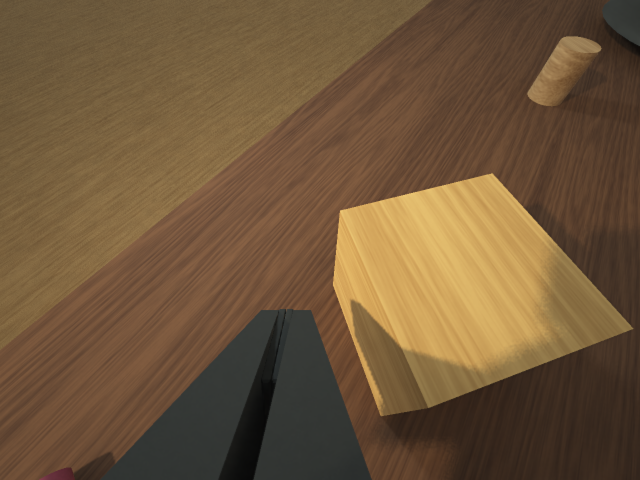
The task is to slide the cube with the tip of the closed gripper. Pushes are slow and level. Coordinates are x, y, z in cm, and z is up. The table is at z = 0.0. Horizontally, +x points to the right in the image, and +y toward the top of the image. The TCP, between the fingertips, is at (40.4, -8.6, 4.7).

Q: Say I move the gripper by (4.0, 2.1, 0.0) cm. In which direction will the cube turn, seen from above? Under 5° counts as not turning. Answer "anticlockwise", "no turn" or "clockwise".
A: clockwise
